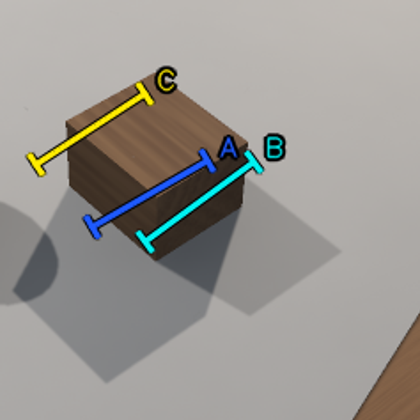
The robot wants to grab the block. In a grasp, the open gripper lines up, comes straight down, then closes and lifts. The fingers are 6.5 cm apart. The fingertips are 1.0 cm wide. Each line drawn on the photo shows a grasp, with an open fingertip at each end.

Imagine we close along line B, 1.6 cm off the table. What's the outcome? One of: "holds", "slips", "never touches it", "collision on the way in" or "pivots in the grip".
holds
